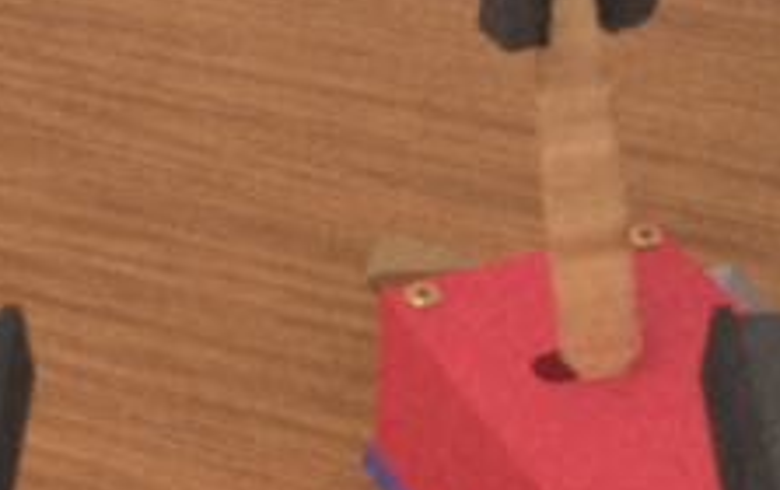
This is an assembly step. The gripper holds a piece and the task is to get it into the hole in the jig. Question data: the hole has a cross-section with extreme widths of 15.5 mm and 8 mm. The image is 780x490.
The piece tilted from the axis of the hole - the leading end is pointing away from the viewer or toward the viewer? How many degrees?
Toward, 6°
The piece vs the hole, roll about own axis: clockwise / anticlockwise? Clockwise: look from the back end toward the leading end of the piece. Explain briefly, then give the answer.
Across its leading end, its midline runs from (579, 375) to (626, 368)
Matched to the hole, that would run from (582, 380) to (622, 363)
So it's rolled about 24° clockwise
Final answer: Clockwise
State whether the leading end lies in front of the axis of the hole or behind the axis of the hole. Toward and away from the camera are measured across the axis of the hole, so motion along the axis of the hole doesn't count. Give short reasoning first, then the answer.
Leading end at (602, 372), hole at (573, 362)
Gap along the axis ≈ 1.0 mm
Pushed straight in, it lands at (602, 376)
Its miss has a component of 9.6 px toward the viewer
Scale that way ≈ 3.73 px/mm
Offset = 9.6 / 3.73 = 2.6 mm
Final answer: In front
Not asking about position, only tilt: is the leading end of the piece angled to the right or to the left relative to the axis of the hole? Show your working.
Leading end at (602, 372)
50 mm back along its center line: (573, 90)
If it were straight, that would be at (646, 107)
The difference has a component of 75.4 px to the left
At about 6.8 px/mm, that's 75.4 / 6.8 = 11.1 mm
Its back end leans asin(11.1 / 50) = 13° that way, so its leading end points to the right
Final answer: Right
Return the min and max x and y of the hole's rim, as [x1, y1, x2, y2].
[530, 342, 616, 383]
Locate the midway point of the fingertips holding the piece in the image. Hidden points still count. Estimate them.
(566, 32)
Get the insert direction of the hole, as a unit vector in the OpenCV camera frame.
[-0.04, 0.76, 0.65]
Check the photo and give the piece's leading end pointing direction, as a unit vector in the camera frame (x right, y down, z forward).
[0.16, 0.83, 0.53]
